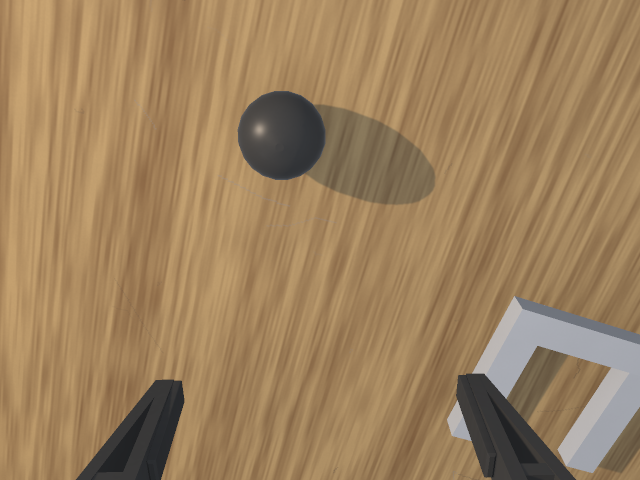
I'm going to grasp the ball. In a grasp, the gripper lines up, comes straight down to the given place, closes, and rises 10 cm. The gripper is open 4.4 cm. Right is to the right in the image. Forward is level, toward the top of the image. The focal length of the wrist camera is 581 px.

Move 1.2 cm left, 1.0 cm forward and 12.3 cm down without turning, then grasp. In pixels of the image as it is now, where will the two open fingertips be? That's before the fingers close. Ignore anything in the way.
[217, 138] and [344, 136]

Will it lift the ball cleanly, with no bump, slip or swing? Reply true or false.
true

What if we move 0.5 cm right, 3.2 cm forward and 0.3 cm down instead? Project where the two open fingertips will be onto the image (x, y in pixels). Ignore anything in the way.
[198, 193] and [505, 187]

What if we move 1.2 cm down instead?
[196, 346] and [440, 341]
